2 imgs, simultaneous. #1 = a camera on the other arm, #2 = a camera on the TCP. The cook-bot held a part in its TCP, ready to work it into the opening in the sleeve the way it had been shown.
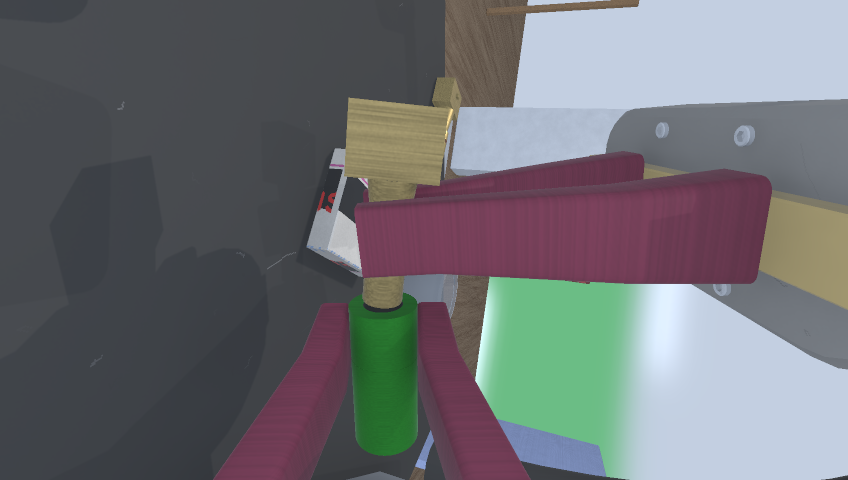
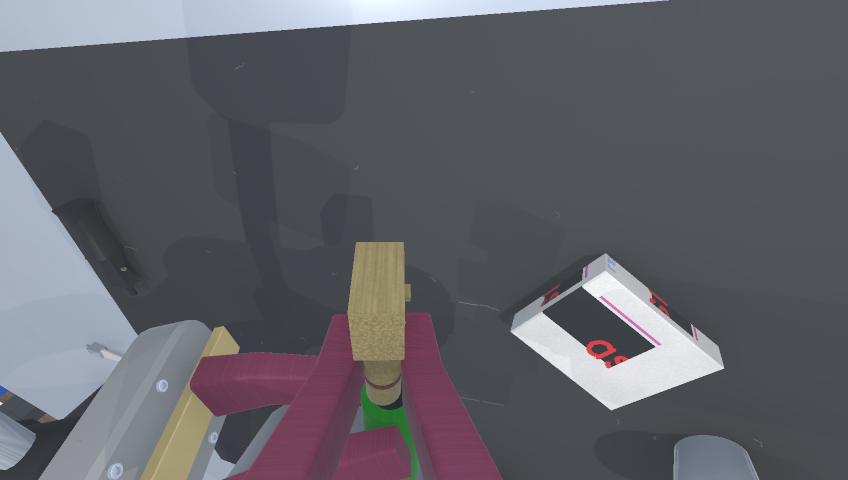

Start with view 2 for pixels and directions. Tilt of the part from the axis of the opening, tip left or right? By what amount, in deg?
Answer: 0°
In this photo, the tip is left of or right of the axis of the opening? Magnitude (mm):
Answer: Left, 2.5 mm
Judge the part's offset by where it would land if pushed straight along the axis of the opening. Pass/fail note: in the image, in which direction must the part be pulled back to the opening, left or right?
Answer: Right
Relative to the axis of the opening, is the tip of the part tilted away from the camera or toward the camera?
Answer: Away
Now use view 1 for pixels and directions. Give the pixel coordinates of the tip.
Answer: (382, 300)
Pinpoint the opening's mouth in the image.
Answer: (383, 303)
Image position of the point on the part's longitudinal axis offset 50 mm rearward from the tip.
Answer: (396, 134)
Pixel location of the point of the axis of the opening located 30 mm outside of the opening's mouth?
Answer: (380, 211)
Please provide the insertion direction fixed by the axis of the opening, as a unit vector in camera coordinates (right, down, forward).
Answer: [0.00, 0.96, 0.29]
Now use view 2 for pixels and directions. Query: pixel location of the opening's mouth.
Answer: (390, 394)
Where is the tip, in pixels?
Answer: (383, 389)
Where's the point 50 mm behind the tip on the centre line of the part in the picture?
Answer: (379, 294)
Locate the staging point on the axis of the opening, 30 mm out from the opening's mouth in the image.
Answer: (388, 335)
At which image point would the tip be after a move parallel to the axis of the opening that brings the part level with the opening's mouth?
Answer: (383, 394)
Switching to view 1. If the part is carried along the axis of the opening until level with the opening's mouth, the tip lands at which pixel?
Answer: (382, 307)
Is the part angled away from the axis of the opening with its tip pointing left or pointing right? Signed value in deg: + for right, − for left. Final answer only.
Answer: -6
